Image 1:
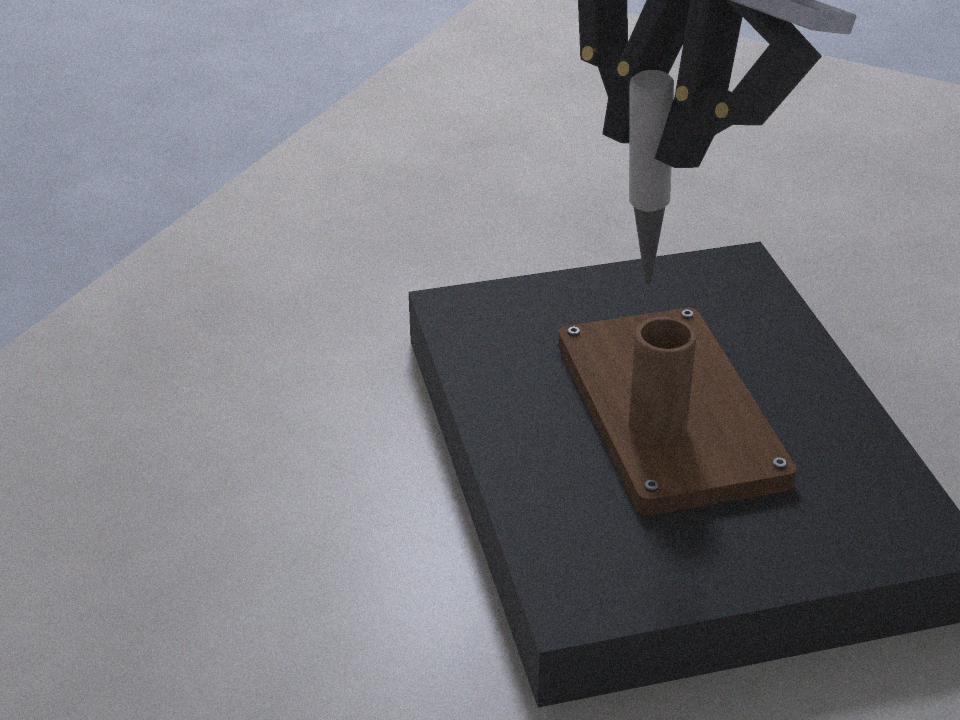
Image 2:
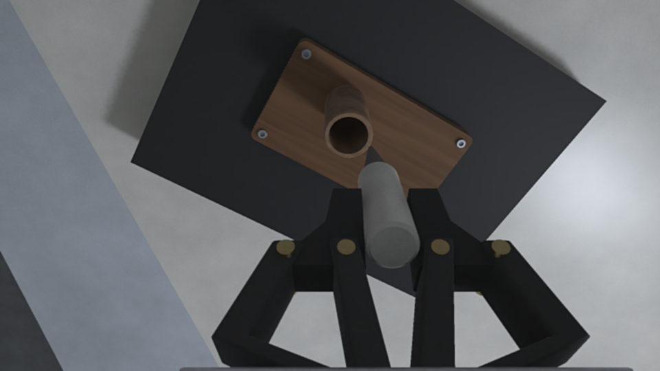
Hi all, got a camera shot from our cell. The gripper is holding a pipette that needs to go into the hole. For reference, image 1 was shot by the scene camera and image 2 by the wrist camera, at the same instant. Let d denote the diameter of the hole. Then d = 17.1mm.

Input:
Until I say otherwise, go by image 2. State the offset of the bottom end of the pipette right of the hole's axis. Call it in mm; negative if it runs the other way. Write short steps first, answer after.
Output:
Leading end at (370, 148), hole at (348, 135)
Gap along the axis ≈ 18.3 mm
Pushed straight in, it lands at (367, 131)
Its miss has a component of 19.5 px right
Scale that way ≈ 2.35 px/mm
Offset = 19.5 / 2.35 = 8.3 mm
Answer: +8.3

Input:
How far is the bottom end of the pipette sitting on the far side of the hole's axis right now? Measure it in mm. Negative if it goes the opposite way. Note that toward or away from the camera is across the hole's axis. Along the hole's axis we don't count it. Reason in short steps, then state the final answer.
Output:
Image 2: leading end at (370, 148), hole at (348, 135)
Image 1: leading end at (647, 282), hole at (665, 333)
Let g be the gap along the axis, d the offset away from image 2's camera, and s the offset to the right in image 2
s ≈ 8.3 mm
In image 2 it looks 5.8 mm out along the axis: 0.37 g + 0.93 d - 0.05 s = 5.8
In image 1 it looks 16.8 mm out along the axis: 0.81 g + 0.52 d + 0.28 s = 16.8
Solving: g = 18.2 mm, d = -0.6 mm
Answer: -0.6

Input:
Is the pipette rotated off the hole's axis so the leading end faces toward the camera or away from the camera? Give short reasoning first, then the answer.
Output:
Leading end at (370, 148)
50 mm back along its center line: (382, 200)
If it were straight, that would be at (383, 213)
The difference has a component of 11.9 px toward the camera
At about 2.88 px/mm, that's 11.9 / 2.88 = 4.1 mm
Its back end leans asin(4.1 / 50) = 5° that way, so its leading end points away from the camera
Answer: Away
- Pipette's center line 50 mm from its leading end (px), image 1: (650, 156)
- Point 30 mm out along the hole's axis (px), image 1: (672, 260)
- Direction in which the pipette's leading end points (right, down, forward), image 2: [0.01, -0.38, 0.92]
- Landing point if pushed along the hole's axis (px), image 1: (644, 326)

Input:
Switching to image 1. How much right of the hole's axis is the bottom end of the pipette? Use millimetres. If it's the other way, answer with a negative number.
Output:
-7.5

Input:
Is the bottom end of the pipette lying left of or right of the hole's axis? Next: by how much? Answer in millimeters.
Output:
Left, 7.5 mm
